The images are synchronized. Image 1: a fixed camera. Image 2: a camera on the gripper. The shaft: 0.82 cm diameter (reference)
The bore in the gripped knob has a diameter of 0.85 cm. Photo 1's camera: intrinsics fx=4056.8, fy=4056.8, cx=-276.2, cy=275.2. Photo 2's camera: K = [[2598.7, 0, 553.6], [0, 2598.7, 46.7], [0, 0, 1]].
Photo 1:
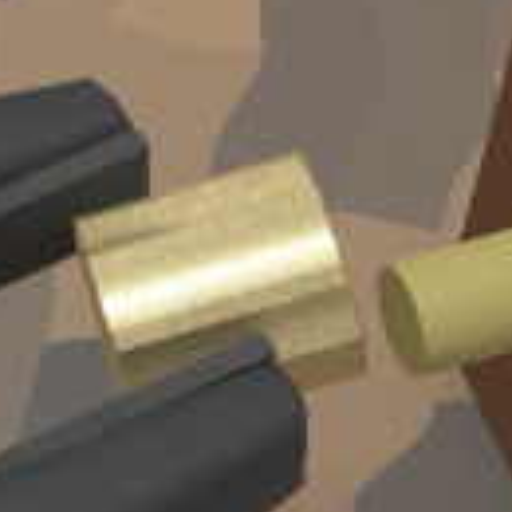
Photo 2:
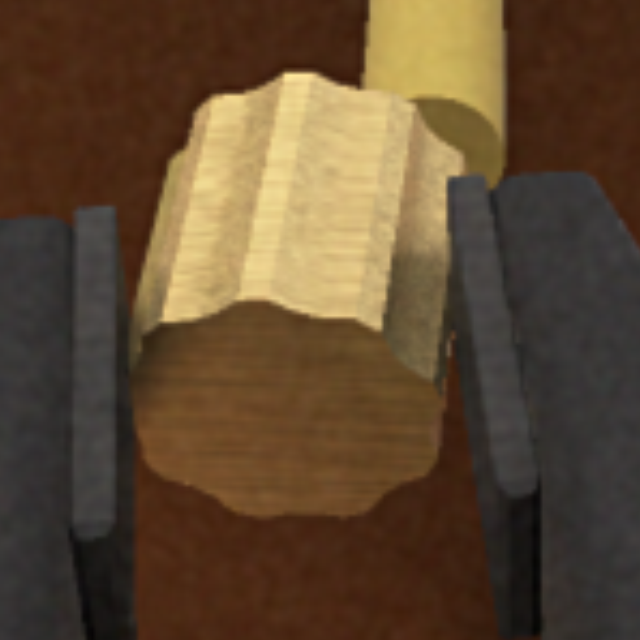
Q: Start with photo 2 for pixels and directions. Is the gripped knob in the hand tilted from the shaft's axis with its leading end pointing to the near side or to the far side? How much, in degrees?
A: Near side, 11 degrees

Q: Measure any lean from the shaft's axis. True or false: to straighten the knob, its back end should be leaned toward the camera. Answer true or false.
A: true
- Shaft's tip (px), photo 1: (400, 321)
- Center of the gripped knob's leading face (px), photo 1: (332, 261)
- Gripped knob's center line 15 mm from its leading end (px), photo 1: (128, 323)
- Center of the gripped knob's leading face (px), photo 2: (322, 183)
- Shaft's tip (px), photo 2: (430, 158)
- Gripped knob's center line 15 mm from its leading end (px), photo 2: (284, 388)
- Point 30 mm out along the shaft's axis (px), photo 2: (416, 513)
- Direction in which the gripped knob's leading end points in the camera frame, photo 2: [0.06, -0.65, 0.76]
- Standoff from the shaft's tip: 2.8 mm
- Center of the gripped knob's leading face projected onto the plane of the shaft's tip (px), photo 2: (325, 155)
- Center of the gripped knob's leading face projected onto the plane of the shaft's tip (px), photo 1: (368, 251)

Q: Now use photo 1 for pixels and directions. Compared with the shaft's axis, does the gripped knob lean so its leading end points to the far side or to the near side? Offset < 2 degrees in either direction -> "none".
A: Near side
